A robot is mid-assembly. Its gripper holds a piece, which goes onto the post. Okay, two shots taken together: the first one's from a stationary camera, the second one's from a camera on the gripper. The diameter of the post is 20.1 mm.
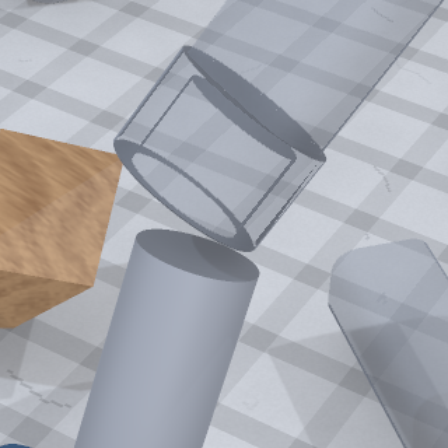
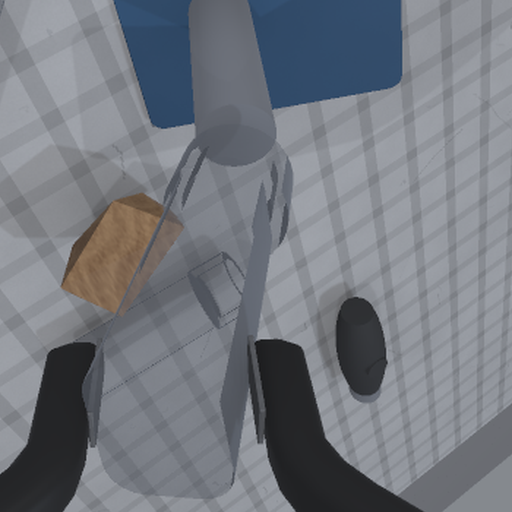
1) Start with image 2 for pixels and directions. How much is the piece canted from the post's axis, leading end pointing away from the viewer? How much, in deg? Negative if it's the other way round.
17
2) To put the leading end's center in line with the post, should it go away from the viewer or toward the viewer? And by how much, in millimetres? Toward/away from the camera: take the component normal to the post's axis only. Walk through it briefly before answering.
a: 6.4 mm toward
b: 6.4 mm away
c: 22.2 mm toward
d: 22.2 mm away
Image 2: leading end at x=235, y=175, post at x=236, y=136
Image 1: leading end at x=184, y=195, post at x=198, y=254
Let g be the gap along the axis, d the offset away from image 2's camera, and s the offset to the right in image 2
s ≈ -1.3 mm
In image 2 it looks 9.6 mm out along the axis: 0.64 g + 0.77 d + 0.01 s = 9.6
In image 1 it looks 8.3 mm out along the axis: 0.96 g + 0.15 d - 0.25 s = 8.3
Solving: g = 7.3 mm, d = 6.4 mm
=> a
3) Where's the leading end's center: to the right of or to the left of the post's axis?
Left
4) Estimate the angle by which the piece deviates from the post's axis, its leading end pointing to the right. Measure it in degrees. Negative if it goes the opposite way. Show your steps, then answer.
Leading end at x=235, y=175
50 mm back along its center line: x=196, y=307
If it were straight, that would be at x=260, y=363
The difference has a component of 54.3 px to the left
At about 5.6 px/mm, that's 54.3 / 5.6 = 9.7 mm
Its rear end leans asin(9.7 / 50) = 11° that way, so its leading end points to the right
=> 11
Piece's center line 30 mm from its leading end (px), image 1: x=303, y=41
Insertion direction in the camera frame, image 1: [-0.30, 0.88, 0.35]
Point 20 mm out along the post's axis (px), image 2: x=244, y=193
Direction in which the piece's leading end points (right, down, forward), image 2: [0.22, -0.36, 0.91]
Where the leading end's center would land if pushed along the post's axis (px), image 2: x=233, y=156
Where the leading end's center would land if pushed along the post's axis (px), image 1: x=171, y=237
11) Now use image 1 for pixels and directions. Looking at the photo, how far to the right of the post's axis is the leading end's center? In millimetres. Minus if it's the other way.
-4.7
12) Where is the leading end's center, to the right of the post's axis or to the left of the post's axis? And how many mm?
Left, 4.7 mm
